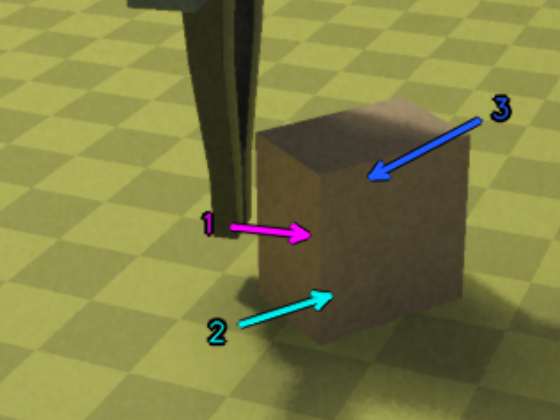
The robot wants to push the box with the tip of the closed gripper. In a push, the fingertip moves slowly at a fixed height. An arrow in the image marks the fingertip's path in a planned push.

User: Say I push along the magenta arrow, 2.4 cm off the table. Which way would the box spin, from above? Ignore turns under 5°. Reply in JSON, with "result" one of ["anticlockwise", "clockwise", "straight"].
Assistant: {"result": "anticlockwise"}
